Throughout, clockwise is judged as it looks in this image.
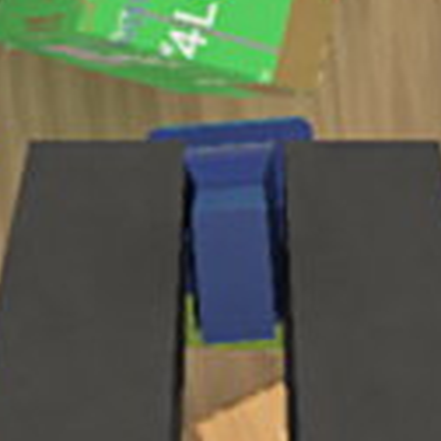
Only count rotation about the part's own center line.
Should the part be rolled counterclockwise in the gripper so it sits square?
no

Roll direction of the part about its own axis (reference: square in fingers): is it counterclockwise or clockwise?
counterclockwise
